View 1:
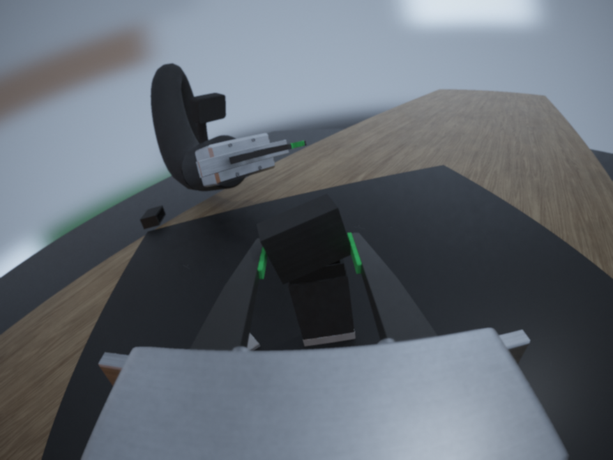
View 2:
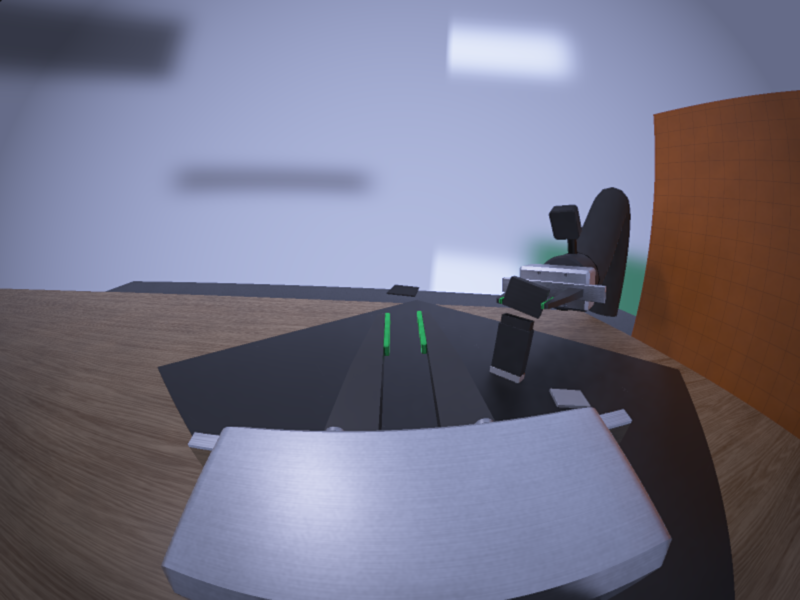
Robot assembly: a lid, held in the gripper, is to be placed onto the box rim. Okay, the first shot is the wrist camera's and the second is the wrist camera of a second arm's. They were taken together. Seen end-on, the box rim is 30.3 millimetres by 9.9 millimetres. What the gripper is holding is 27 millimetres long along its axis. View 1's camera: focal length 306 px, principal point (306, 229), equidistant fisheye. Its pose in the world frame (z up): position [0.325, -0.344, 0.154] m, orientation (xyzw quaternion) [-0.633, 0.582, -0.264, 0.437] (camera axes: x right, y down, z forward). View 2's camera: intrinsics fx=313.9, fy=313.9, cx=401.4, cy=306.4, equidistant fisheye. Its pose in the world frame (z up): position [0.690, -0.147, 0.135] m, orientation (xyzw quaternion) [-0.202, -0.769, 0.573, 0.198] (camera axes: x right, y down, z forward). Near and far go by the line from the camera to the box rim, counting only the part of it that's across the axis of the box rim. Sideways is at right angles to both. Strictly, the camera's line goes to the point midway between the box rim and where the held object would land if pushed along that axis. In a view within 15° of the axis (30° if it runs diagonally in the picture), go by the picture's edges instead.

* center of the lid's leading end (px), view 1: (314, 260)
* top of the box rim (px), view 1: (314, 262)
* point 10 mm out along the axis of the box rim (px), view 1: (311, 247)
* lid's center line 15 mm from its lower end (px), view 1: (304, 237)
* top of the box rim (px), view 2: (518, 317)
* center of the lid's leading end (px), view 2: (521, 310)
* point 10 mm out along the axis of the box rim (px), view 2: (519, 307)
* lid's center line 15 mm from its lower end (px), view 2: (526, 295)
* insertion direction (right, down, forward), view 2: [-0.07, 0.96, 0.26]
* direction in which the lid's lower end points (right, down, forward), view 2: [-0.23, 0.92, 0.31]
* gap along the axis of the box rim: 5.9 mm
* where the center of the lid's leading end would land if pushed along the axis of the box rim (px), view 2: (520, 316)
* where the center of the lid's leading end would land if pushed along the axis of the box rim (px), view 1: (315, 269)
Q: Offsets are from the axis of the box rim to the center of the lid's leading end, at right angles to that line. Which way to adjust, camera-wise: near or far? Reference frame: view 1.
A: Far.
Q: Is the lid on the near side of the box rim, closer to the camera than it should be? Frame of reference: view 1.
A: Yes
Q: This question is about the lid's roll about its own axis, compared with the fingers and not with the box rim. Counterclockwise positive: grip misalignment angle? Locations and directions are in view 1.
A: +13°
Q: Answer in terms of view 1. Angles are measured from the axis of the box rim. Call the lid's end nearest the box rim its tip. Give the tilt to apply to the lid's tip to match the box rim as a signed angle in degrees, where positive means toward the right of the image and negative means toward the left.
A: -9°
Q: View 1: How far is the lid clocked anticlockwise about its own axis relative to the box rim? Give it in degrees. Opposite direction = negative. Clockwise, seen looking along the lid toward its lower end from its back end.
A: 12
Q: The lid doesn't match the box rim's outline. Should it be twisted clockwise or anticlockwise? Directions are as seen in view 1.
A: clockwise
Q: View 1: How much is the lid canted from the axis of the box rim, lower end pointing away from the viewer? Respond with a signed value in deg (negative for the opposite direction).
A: 4
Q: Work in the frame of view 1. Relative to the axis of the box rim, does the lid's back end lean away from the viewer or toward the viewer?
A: toward
